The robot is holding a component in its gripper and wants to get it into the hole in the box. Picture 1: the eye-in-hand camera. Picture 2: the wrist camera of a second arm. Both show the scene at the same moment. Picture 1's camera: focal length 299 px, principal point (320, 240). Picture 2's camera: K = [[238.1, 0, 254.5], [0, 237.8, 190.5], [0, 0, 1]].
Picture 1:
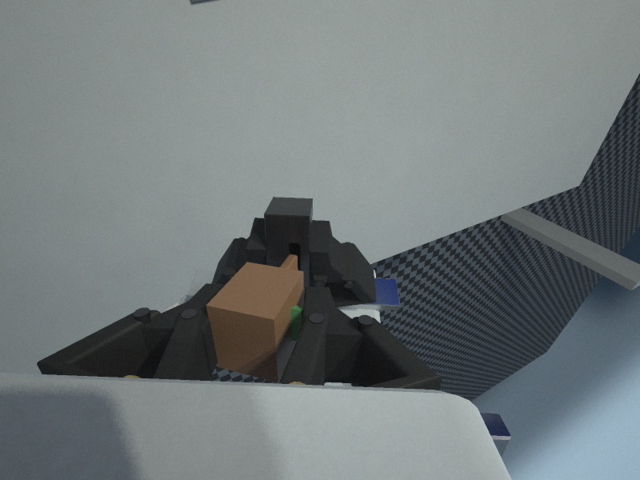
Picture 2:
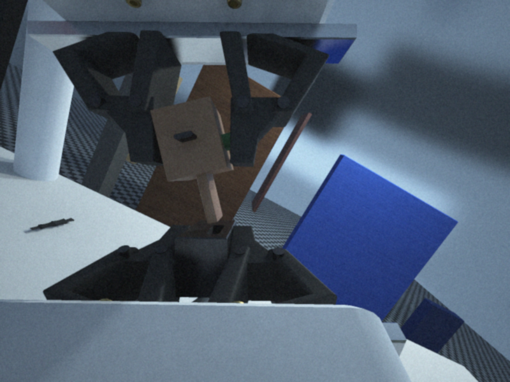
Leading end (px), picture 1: (293, 270)
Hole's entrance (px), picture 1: (294, 260)
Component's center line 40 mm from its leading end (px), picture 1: (254, 329)
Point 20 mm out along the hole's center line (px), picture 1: (288, 285)
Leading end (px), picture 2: (215, 219)
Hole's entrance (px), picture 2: (216, 229)
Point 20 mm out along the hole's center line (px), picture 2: (215, 185)
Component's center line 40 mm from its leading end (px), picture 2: (194, 130)
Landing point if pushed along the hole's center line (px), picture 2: (215, 230)
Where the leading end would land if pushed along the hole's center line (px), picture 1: (294, 264)

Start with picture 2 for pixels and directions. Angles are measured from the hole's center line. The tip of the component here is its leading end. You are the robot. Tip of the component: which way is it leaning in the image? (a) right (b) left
a

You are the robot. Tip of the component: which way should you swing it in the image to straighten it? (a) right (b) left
b

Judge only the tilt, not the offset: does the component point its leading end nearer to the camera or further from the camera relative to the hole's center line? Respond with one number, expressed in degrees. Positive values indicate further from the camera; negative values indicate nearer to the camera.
-2

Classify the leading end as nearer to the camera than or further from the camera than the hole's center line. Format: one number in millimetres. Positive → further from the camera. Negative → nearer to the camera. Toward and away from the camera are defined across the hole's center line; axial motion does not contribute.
-2
